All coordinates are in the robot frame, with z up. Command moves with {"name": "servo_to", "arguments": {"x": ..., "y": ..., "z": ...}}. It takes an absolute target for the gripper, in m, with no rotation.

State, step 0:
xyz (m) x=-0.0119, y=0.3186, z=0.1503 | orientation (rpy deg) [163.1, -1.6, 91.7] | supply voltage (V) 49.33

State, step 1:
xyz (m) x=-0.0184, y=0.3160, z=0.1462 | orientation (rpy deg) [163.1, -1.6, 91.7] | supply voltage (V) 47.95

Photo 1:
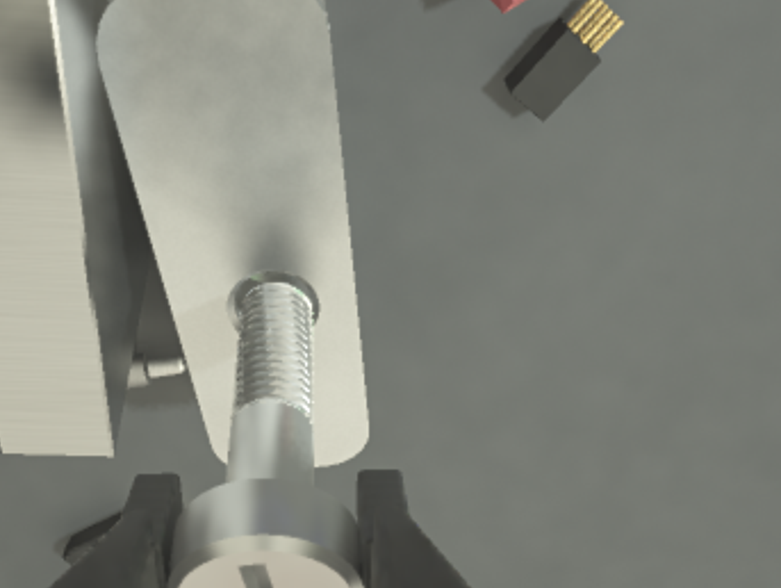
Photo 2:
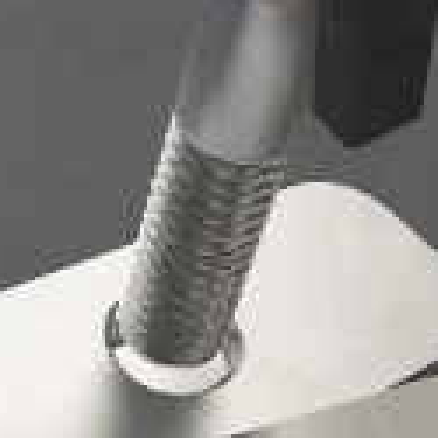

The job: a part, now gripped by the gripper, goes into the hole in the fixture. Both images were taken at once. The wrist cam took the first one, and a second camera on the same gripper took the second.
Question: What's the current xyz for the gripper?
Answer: x=-0.0184, y=0.3160, z=0.1462

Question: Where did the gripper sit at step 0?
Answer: x=-0.0119, y=0.3186, z=0.1503

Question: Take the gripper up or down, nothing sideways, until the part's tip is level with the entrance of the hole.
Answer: {"name": "servo_to", "arguments": {"x": -0.0184, "y": 0.3160, "z": 0.1448}}

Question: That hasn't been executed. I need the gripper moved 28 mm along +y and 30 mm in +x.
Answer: {"name": "servo_to", "arguments": {"x": 0.0116, "y": 0.3440, "z": 0.1462}}
